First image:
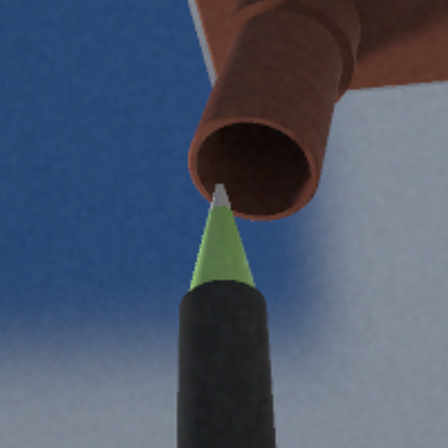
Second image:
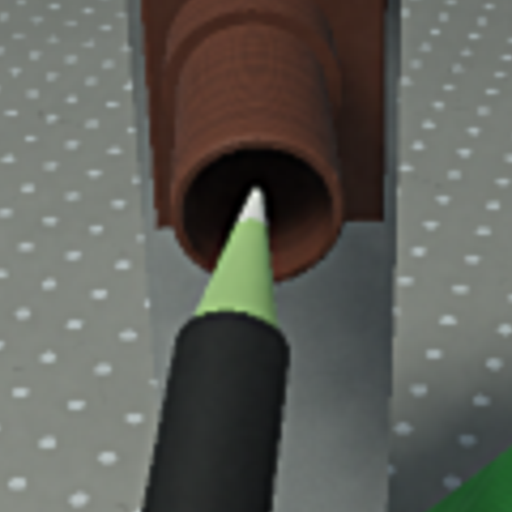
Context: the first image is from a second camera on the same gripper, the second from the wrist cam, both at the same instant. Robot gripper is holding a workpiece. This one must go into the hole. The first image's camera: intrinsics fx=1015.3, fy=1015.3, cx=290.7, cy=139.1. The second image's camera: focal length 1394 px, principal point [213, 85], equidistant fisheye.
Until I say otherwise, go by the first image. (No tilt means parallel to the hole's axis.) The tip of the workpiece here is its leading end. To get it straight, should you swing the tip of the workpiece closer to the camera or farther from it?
farther

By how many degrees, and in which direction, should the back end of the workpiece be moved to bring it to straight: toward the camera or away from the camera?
2°, toward the camera

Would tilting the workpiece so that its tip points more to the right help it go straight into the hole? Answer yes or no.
yes

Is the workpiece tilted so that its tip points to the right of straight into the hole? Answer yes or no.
no

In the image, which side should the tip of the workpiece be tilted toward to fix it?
Right

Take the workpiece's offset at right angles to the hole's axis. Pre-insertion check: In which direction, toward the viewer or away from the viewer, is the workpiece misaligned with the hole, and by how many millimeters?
Away from the viewer, 2.0 mm

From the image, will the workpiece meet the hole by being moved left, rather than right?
No

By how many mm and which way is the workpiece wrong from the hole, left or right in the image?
3.8 mm left

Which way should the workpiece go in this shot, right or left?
It should go right.
